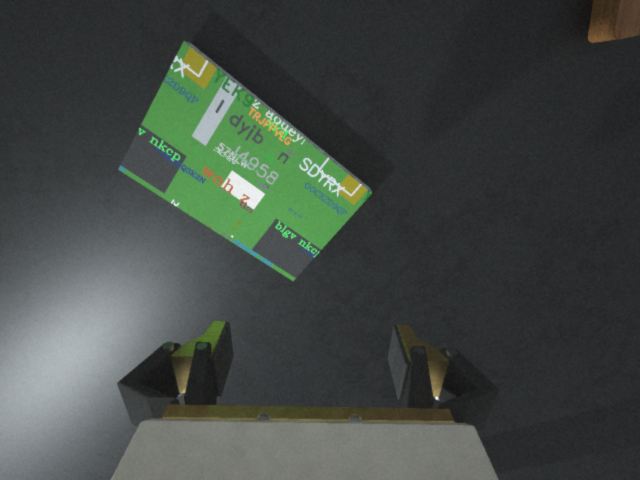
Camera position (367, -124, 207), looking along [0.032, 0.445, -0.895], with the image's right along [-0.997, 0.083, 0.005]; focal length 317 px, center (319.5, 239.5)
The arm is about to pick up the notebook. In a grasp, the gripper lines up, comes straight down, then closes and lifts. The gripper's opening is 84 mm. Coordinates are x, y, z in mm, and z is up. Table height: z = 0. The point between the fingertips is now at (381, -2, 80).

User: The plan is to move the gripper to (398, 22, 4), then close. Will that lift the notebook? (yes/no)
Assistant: no

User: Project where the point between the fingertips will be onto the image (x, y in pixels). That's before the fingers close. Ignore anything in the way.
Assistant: (294, 294)
